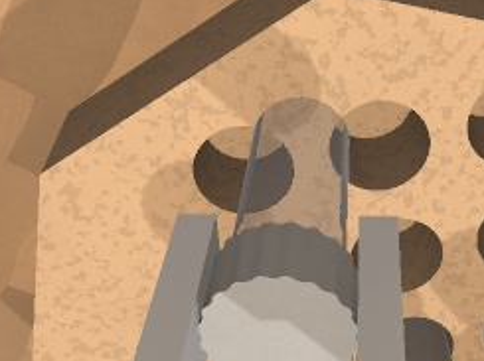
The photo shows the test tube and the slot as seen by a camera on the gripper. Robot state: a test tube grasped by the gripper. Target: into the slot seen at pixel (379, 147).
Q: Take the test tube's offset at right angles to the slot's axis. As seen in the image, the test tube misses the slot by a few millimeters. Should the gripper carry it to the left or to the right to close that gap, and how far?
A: To the right, 15.9 mm
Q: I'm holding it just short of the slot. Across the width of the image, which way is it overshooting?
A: To the left.
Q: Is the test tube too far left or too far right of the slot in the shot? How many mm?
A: Left, 15.9 mm
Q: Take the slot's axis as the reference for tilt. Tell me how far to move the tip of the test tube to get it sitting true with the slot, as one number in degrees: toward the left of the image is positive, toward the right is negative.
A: 6°
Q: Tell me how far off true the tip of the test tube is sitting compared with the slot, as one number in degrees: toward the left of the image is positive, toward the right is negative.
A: -6°
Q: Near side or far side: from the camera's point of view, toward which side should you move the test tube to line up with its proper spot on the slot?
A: Far side
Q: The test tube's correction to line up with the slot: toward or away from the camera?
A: Away
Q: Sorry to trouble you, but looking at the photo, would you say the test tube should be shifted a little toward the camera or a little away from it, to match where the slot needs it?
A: away
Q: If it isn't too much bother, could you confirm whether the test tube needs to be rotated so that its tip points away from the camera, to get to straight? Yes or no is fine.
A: Yes
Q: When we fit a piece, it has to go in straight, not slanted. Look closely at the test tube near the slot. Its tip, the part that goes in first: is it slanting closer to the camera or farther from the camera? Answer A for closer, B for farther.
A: A
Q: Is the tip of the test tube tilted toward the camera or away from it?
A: toward
